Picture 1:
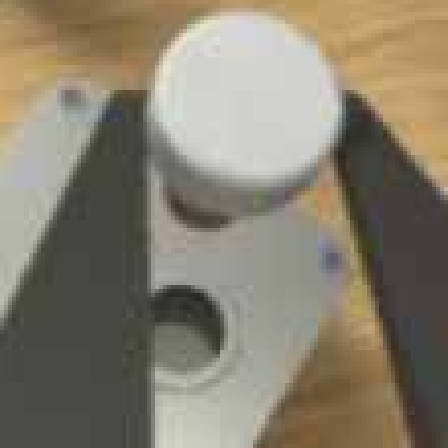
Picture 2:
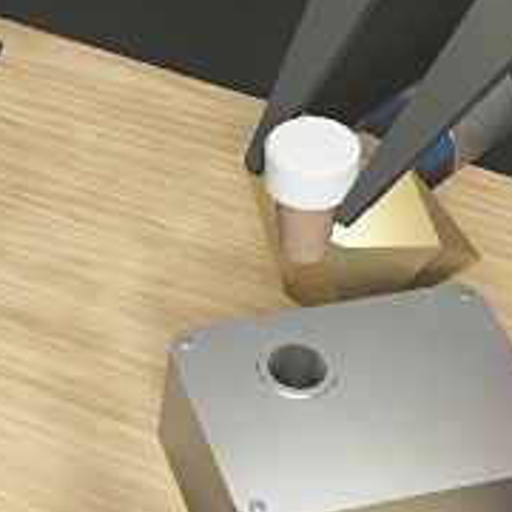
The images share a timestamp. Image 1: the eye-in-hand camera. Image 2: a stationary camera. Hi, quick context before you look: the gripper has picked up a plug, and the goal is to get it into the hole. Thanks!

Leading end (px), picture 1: [204, 190]
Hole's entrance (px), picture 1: [180, 329]
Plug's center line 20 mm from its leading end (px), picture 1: [230, 137]
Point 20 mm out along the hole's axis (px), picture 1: [186, 303]
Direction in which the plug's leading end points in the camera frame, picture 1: [-0.11, 0.41, 0.91]
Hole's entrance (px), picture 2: [297, 366]
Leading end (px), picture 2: [304, 247]
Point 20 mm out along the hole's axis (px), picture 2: [308, 317]
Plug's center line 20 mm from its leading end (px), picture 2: [309, 186]
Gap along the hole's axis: 52 mm
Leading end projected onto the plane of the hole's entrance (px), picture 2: [275, 381]
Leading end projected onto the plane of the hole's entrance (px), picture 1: [185, 282]

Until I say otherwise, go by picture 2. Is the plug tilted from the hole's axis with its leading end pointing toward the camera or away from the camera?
Toward

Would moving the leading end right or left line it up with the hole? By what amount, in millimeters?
5 mm right

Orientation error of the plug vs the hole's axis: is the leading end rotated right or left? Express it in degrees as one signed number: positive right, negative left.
5.6

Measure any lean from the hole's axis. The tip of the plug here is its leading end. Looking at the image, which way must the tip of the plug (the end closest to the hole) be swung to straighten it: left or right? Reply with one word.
left

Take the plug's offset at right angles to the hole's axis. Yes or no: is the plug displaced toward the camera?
Yes

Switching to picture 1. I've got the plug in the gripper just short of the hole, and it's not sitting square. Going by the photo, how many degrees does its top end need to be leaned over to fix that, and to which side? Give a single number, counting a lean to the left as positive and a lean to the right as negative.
6.0°

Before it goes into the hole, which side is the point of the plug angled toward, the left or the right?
It's angled toward the left.
